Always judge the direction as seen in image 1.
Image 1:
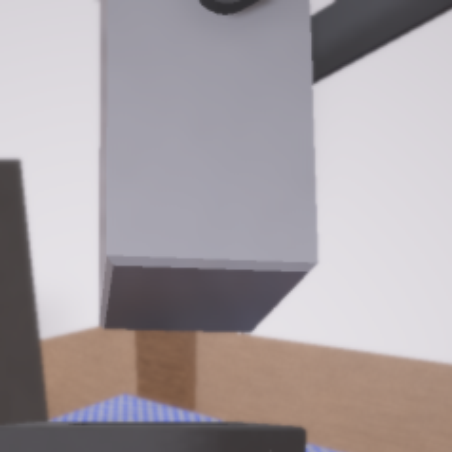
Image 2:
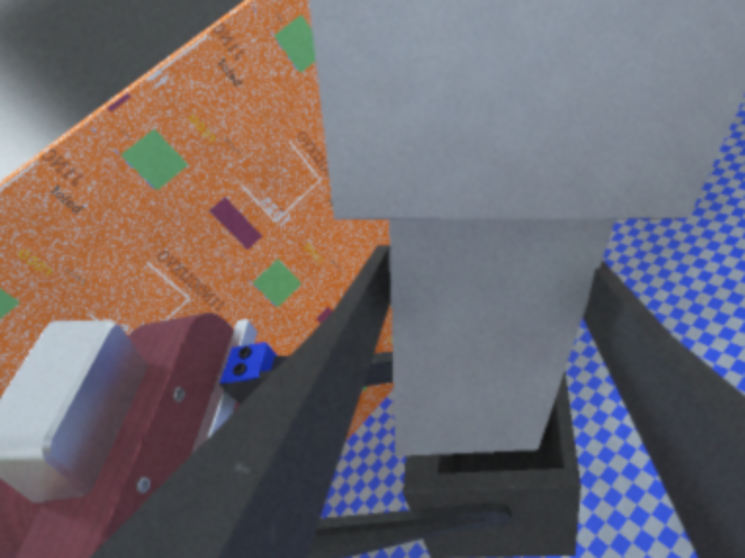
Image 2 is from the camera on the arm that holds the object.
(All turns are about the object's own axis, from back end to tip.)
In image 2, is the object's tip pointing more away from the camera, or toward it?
Away
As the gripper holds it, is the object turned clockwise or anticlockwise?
Clockwise
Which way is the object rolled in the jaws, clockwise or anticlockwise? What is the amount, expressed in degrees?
4° clockwise
